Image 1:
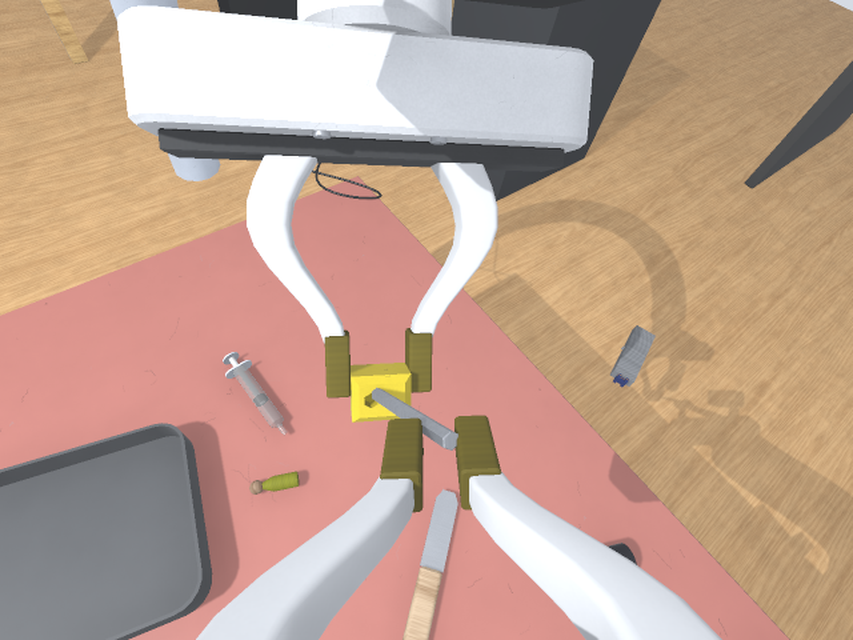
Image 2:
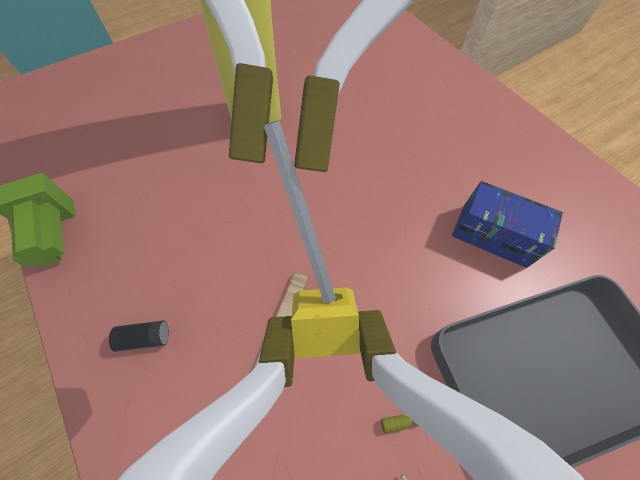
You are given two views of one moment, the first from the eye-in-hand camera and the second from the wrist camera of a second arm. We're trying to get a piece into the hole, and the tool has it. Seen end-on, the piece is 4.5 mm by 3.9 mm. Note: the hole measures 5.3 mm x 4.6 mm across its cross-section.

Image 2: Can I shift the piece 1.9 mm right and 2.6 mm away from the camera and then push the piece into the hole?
Not yet. Tilt the piece's tail end 12° right and 8° away from the camera, pivoting on its tip. Twist it 4° clockwise, as seen from its tail end. Then make that move, and slide it straight in.
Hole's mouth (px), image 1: (371, 400)
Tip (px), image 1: (377, 393)
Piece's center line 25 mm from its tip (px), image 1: (404, 411)
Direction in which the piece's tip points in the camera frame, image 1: [-0.40, -0.05, 0.91]
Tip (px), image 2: (329, 299)
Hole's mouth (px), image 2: (335, 296)
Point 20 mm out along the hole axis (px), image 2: (332, 237)
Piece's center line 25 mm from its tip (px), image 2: (306, 229)
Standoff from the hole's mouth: 0.6 mm
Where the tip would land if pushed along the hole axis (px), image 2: (329, 301)
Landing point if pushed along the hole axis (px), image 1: (377, 393)
